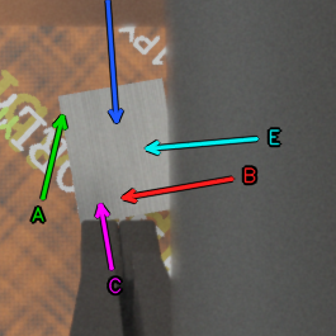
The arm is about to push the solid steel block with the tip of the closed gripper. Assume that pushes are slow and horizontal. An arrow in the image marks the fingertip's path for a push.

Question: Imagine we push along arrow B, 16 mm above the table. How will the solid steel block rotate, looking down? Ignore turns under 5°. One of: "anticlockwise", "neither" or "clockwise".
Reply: clockwise
